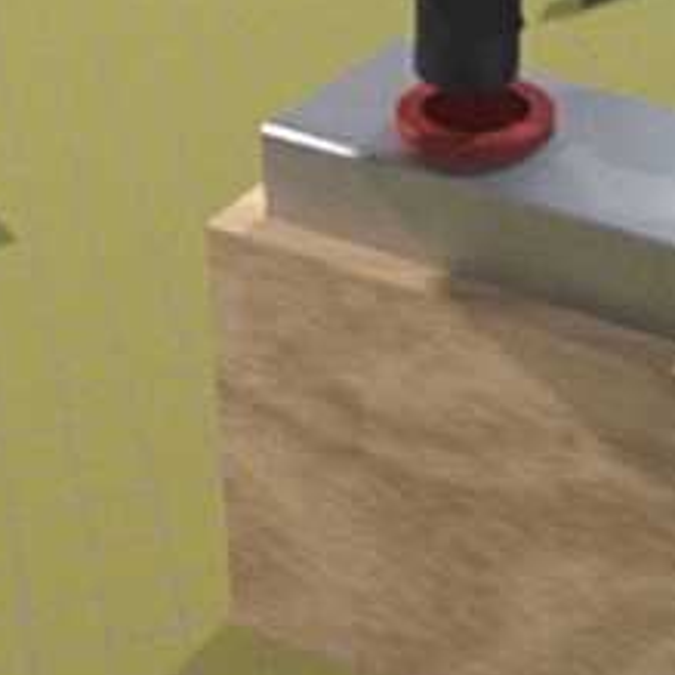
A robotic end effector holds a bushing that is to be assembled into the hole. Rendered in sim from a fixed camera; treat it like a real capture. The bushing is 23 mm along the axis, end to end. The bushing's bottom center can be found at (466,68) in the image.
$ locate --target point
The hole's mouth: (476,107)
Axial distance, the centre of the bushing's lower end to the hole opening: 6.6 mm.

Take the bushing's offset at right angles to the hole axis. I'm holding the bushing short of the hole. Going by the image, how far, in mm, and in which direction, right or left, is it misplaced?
2.0 mm, left
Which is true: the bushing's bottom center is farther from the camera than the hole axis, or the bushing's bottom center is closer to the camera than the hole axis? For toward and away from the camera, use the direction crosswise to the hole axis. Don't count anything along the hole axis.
farther
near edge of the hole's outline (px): (476,133)
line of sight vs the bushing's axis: 61.8°
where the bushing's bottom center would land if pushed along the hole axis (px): (466,94)
